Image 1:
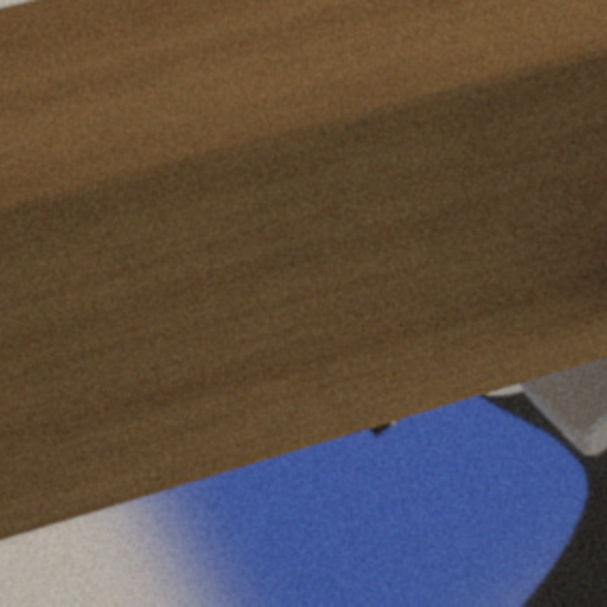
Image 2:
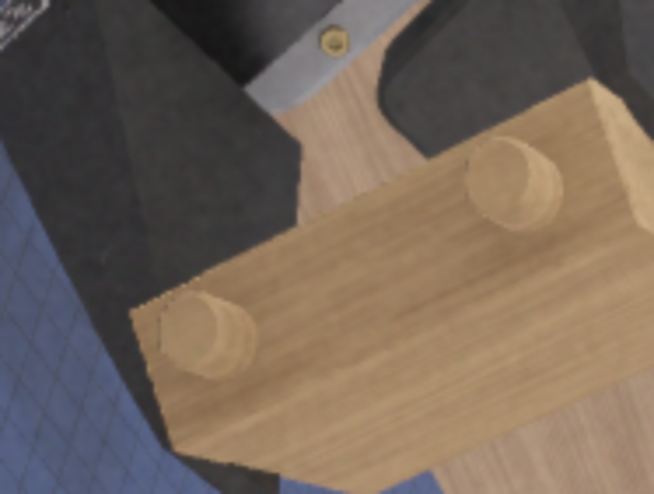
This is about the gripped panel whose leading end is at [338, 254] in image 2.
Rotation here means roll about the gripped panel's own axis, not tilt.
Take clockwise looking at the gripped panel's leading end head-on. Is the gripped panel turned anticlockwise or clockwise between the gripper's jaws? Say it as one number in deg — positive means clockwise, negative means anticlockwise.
+14.6
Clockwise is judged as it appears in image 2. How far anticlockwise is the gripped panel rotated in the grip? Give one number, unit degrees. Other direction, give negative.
-14.6
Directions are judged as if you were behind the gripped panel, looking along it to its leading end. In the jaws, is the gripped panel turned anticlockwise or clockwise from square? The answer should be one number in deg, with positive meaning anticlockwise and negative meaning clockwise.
+14.6
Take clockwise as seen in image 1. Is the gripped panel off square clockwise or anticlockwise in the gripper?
Anticlockwise
